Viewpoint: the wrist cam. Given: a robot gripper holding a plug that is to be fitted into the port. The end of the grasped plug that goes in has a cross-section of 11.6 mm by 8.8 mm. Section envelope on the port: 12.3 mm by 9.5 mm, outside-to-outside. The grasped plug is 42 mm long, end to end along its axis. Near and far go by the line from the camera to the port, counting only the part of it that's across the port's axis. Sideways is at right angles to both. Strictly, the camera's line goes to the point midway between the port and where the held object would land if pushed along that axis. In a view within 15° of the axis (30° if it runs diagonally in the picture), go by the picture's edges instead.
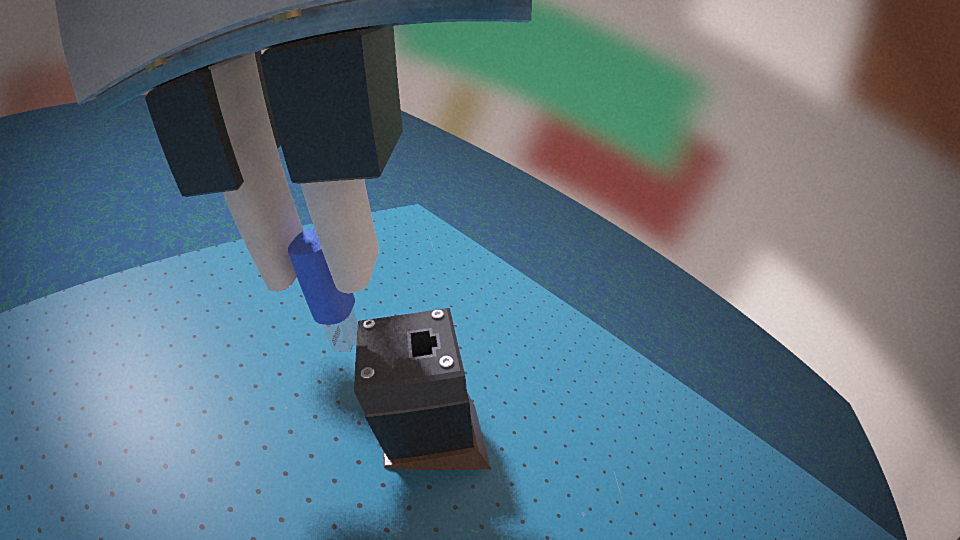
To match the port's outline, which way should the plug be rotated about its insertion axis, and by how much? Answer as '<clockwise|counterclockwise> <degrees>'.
counterclockwise 12

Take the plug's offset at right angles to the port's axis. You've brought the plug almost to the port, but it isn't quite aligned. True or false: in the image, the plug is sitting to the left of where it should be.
True
